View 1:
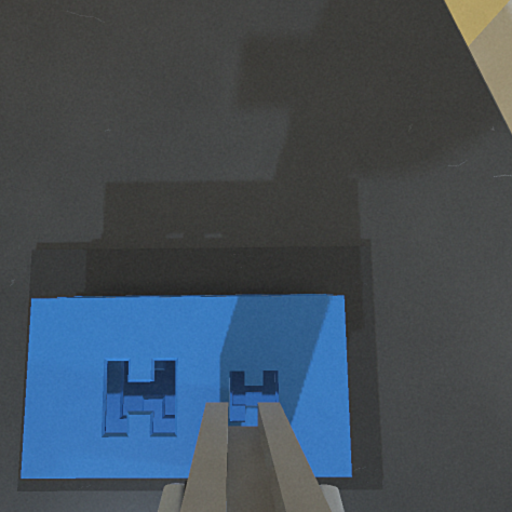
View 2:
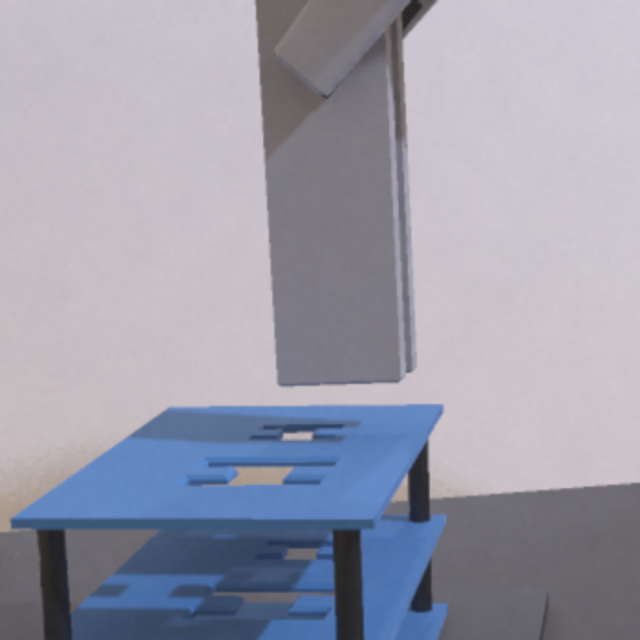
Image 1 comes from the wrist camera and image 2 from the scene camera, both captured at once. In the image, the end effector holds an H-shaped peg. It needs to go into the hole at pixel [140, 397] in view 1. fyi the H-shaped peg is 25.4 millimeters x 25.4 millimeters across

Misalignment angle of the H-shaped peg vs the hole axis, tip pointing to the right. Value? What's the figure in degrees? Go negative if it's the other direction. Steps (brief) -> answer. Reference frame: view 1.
Tip at (242, 441)
50 mm back along its center line: (247, 498)
If it were straight, that would be at (239, 503)
The difference has a component of 8.3 px to the right
At about 4.1 px/mm, that's 8.3 / 4.1 = 2.0 mm
Its rear end leans asin(2.0 / 50) = 2° that way, so its tip points to the left
Answer: -2
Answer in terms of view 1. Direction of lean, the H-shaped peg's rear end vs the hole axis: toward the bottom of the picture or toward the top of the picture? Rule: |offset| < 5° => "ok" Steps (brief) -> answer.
Tip at (242, 441)
50 mm back along its center line: (247, 498)
If it were straight, that would be at (239, 503)
The difference has a component of 5.7 px toward the top of the picture
At about 4.45 px/mm, that's 5.7 / 4.45 = 1.3 mm
Its rear end leans asin(1.3 / 50) = 1° that way, so its tip points toward the bottom of the picture
Answer: ok
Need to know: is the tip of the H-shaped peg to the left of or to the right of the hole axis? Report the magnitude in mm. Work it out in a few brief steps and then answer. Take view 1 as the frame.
Tip at (242, 441), hole at (140, 397)
Gap along the axis ≈ 12.0 mm
Pushed straight in, it lands at (243, 431)
Its miss has a component of 103.7 px to the right
Scale that way ≈ 2.71 px/mm
Offset = 103.7 / 2.71 = 38.3 mm
Answer: Right, 38.3 mm
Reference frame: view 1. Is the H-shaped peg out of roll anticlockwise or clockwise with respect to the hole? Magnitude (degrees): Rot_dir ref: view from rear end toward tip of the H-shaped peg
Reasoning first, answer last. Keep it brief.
Across its tip, its midline runs from (207, 441) to (278, 441)
Matched to the hole, that would run from (207, 441) to (278, 440)
So it's rolled about 1° clockwise
Answer: Clockwise, 1°
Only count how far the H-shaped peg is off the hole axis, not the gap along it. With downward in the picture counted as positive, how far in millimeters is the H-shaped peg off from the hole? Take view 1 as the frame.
+11.8 mm
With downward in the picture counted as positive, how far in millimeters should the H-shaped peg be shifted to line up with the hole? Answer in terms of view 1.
-11.8 mm
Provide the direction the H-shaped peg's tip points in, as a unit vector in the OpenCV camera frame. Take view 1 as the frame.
[-0.02, 0.19, 0.98]
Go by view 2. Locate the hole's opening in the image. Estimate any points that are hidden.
(259, 470)
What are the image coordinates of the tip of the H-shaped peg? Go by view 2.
(349, 378)
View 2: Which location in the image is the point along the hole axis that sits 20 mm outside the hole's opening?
(255, 367)
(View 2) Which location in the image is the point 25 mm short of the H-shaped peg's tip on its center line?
(342, 257)
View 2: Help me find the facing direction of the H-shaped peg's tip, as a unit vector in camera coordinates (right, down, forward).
[0.05, 0.98, 0.19]
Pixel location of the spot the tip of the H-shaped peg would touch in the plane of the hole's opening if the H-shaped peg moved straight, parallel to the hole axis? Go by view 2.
(350, 434)
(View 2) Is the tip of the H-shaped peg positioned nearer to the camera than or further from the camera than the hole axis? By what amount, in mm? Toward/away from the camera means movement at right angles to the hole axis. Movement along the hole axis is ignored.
Further, 35.4 mm
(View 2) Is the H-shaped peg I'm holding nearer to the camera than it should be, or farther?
It's farther than it should be.
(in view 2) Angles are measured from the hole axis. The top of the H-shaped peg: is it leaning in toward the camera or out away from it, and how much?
Out away from the camera, 3 degrees
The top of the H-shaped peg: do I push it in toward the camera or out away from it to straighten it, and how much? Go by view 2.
In toward the camera, 3 degrees
